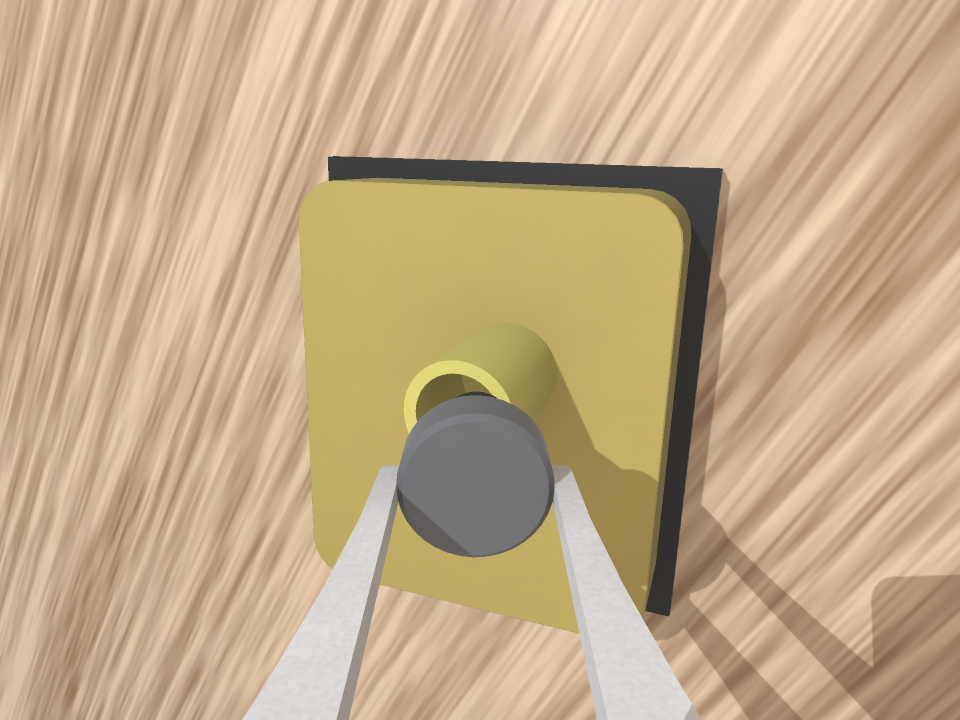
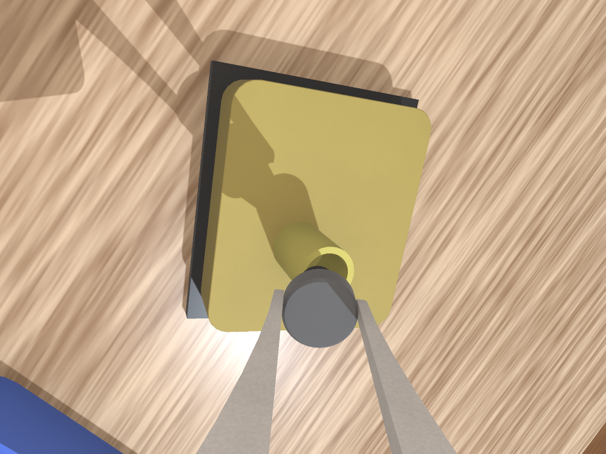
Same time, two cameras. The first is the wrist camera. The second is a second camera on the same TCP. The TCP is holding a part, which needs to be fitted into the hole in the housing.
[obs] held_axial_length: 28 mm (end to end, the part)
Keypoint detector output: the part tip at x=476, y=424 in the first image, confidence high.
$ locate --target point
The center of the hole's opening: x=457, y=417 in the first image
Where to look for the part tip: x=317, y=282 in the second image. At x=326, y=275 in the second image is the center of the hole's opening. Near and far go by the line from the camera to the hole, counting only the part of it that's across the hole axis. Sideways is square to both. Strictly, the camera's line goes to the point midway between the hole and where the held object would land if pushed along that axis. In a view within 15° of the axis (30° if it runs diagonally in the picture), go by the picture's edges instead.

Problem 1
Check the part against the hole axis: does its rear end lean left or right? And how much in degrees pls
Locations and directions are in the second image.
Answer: left, 13°

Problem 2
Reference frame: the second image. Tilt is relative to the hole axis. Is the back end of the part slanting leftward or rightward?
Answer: It slants leftward.

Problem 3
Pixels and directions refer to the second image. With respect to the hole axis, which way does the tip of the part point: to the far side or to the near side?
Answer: far side

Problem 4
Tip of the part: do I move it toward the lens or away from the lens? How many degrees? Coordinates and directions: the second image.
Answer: Toward the lens, 15°
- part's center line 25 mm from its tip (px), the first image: x=475, y=482
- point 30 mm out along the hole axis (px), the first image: x=391, y=477
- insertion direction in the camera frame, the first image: [0.34, -0.26, 0.90]
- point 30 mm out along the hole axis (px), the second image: x=360, y=309
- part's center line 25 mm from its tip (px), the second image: x=319, y=311
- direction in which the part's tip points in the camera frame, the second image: [0.00, -0.26, 0.97]
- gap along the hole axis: 4.7 mm
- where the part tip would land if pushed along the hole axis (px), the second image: x=312, y=277
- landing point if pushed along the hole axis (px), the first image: x=484, y=416
